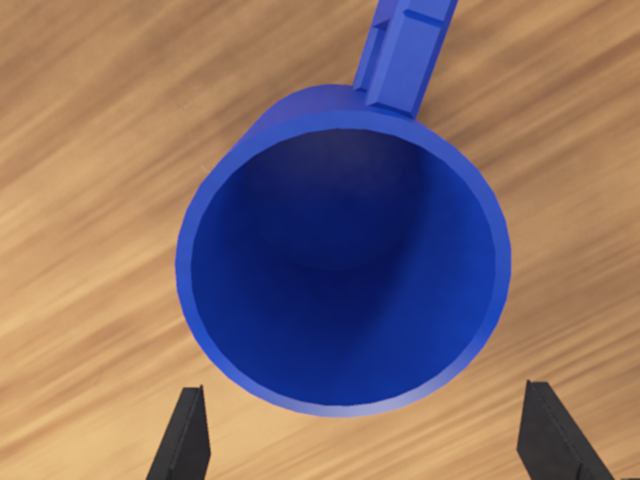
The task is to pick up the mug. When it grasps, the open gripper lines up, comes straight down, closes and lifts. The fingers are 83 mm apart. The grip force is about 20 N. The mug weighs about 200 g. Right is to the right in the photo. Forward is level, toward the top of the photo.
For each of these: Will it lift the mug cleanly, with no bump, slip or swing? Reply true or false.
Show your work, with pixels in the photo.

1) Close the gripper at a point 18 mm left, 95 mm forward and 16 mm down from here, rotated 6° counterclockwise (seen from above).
Open fingertips: (112, 54) and (473, 7)
Their height above the table: 66 mm
Way in: clear.
The fingers overlap it by 9 mm from their tips.
Width at the pads: 12 mm
Once gripped, the pads press on it head-on.
Weight: about 200 g
Center of mass: (342, 196), 51 mm horizontally from the middle of where it's gripped
The pads can hold that.
Answer: true
